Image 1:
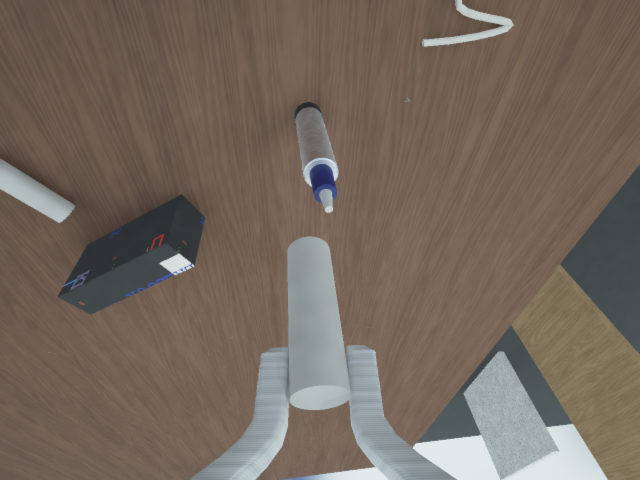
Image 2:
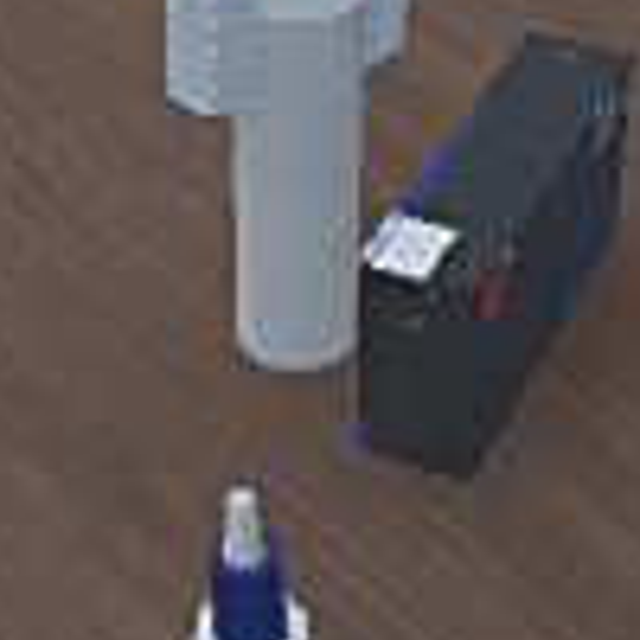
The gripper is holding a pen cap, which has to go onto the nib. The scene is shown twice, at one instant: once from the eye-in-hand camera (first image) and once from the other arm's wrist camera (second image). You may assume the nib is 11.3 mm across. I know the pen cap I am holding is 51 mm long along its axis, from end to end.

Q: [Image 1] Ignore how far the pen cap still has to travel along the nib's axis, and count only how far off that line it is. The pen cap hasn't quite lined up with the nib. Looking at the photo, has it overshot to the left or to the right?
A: It has overshot to the left.
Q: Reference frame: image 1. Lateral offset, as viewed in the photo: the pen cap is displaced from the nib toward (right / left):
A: Left
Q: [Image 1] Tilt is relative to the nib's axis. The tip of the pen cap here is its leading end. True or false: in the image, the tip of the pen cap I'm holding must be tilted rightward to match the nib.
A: False
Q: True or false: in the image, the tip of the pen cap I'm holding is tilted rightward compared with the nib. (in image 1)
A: True
